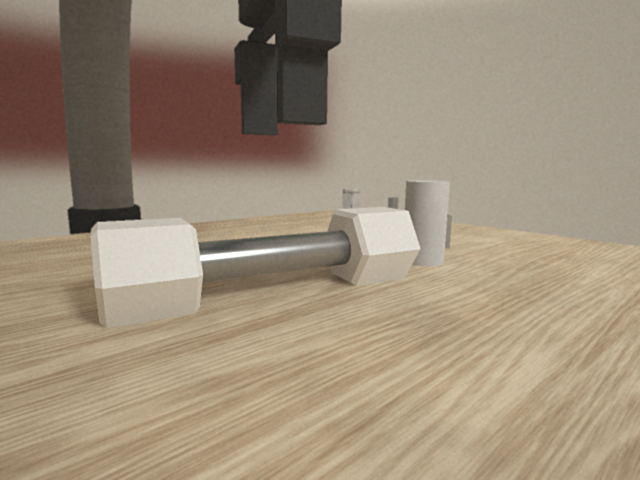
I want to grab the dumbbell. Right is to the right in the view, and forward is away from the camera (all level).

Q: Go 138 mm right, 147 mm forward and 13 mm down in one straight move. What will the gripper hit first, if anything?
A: Nothing
